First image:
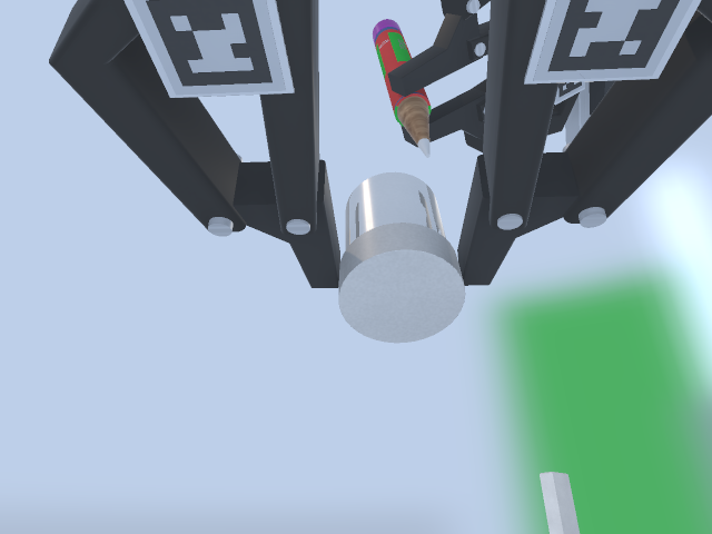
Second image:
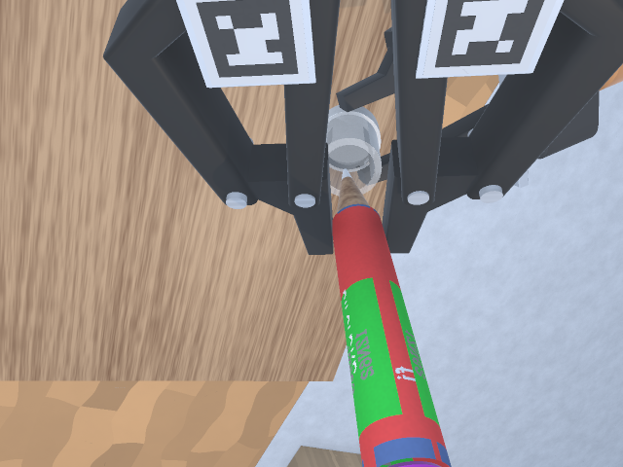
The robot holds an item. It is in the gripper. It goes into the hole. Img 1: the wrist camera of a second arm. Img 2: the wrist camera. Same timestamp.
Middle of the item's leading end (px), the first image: [428, 156]
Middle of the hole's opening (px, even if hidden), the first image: [391, 213]
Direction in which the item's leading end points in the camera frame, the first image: [0.08, 0.69, -0.72]
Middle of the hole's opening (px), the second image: [348, 168]
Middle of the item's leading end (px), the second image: [345, 170]
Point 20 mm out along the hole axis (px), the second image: [349, 192]
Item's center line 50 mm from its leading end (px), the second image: [365, 267]
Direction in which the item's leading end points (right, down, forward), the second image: [-0.04, -0.59, 0.80]
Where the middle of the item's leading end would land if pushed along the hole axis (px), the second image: [344, 136]
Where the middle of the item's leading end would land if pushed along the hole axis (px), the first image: [440, 204]
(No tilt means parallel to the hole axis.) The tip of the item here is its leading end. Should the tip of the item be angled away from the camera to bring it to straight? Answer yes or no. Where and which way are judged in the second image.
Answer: yes
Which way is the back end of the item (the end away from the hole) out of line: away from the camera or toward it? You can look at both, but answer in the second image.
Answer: Away from the camera
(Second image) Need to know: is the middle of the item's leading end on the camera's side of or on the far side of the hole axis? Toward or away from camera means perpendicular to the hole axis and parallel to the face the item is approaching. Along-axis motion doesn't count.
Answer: Camera's side
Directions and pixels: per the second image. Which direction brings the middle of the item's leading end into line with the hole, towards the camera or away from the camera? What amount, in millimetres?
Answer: Away, 14 mm
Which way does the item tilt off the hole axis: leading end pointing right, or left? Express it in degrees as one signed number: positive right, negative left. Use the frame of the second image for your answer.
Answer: -5
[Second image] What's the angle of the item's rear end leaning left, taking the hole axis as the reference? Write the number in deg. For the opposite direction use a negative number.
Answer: -5
